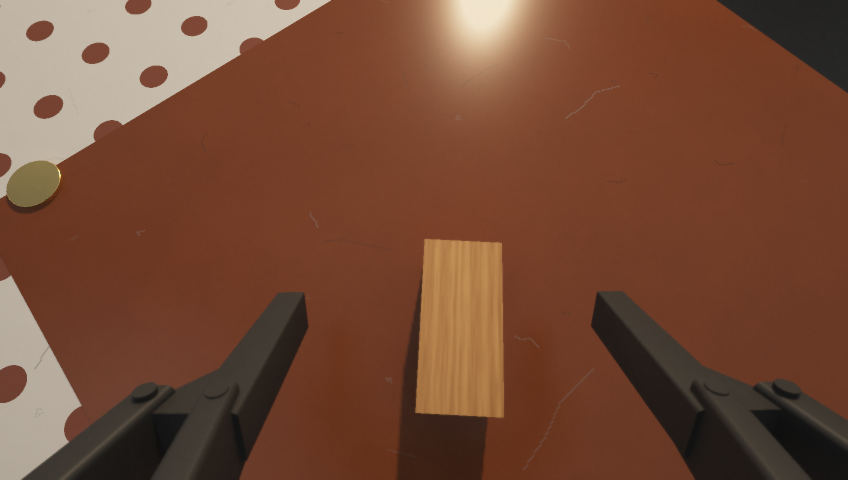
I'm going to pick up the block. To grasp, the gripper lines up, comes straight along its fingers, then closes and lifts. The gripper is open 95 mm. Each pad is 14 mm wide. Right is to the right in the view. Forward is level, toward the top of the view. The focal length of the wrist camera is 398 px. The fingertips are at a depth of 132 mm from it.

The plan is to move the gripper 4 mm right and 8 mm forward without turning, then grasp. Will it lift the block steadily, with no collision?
No.

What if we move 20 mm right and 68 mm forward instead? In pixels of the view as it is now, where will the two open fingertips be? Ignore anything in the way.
(375, 132) and (621, 132)

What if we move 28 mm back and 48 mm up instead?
(226, 420) and (713, 416)
